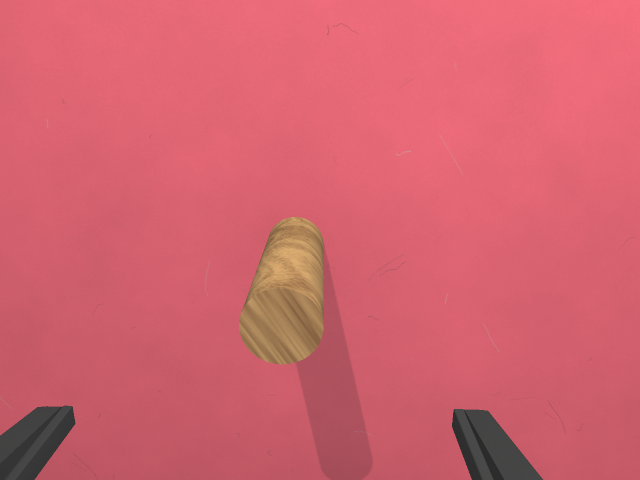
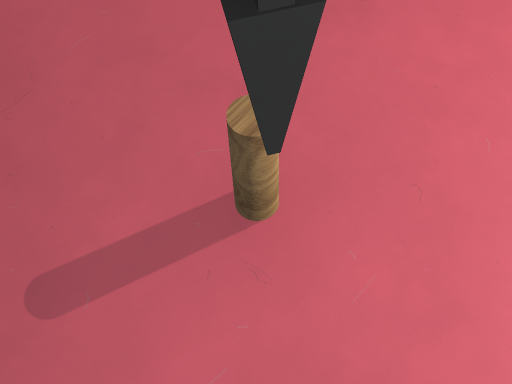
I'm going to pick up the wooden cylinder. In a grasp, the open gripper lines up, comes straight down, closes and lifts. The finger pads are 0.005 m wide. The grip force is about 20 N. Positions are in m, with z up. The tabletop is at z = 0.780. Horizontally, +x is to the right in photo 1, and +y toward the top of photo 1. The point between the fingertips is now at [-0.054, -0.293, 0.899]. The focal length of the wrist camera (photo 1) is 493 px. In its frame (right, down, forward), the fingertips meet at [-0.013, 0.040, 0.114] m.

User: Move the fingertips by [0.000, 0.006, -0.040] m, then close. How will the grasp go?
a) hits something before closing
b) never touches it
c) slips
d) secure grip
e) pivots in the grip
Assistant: d

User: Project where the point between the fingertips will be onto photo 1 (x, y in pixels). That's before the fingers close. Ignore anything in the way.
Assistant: [278, 314]

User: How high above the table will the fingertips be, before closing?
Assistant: 0.079 m

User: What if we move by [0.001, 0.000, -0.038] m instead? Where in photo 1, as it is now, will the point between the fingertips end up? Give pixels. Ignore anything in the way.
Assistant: [280, 335]

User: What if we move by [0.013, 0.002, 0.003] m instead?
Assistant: [317, 415]

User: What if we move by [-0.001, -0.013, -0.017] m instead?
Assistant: [269, 415]

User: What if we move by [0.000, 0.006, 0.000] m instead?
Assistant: [262, 392]

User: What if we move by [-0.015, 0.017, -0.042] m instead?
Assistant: [227, 278]
